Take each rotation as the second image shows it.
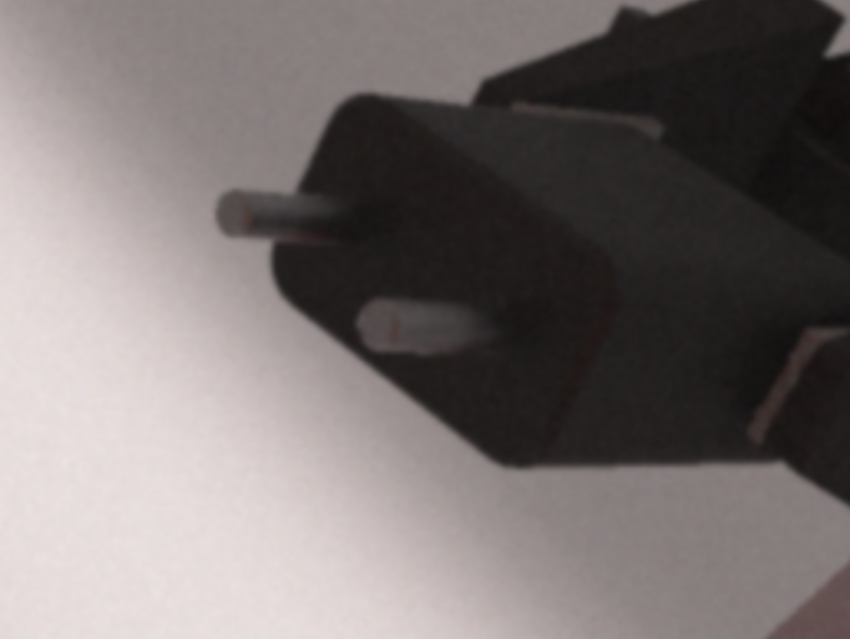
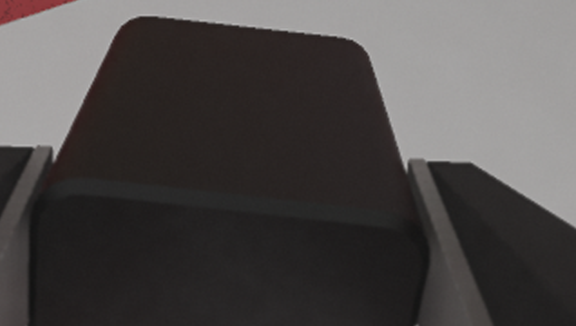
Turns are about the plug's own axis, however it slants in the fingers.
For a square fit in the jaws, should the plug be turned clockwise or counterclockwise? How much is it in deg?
Counterclockwise, 4 degrees
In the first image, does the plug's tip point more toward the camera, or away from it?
Toward
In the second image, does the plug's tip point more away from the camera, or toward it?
Away
